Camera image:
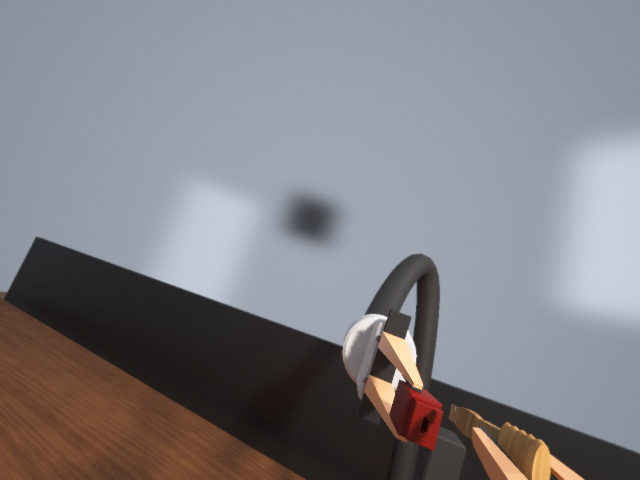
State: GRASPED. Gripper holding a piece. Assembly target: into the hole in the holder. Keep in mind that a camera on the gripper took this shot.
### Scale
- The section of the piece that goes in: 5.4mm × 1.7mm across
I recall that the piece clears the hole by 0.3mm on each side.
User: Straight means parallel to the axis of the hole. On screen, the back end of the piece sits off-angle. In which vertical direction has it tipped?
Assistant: Up
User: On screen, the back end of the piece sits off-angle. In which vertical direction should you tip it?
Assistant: Down
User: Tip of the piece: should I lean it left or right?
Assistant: Right.
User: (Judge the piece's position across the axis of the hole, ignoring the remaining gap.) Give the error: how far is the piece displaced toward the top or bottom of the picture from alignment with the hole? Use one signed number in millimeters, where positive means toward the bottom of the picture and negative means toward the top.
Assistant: -7.6 mm
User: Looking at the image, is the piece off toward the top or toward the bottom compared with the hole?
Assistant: It's off toward the top of the image.
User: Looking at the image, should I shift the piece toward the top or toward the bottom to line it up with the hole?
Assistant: Shift it toward the bottom of the image.
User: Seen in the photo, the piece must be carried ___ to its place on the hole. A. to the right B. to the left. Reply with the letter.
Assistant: B
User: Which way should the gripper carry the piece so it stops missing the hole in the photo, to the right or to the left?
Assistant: It should carry it to the left.
